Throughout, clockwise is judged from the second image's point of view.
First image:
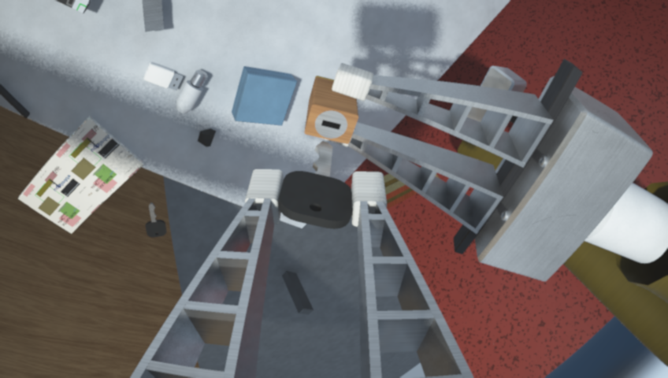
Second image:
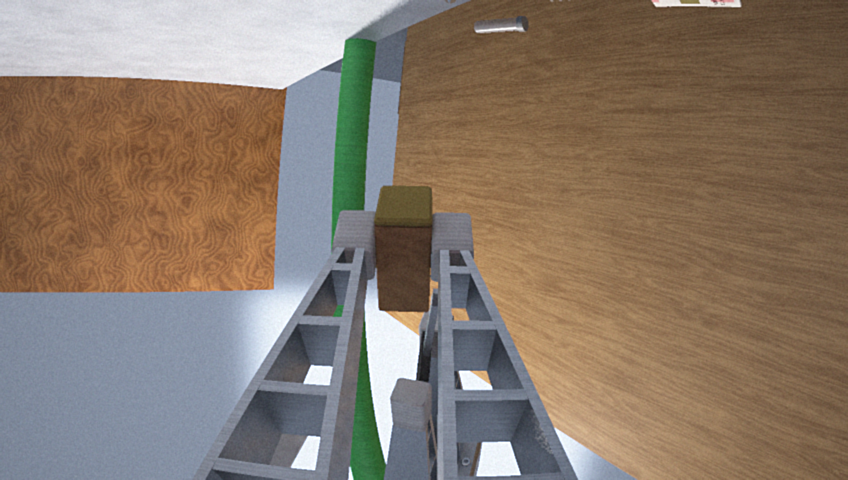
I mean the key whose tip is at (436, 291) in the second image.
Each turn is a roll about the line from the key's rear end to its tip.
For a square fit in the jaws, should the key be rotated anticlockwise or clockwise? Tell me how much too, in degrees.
clockwise, 13 degrees

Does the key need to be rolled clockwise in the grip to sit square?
yes
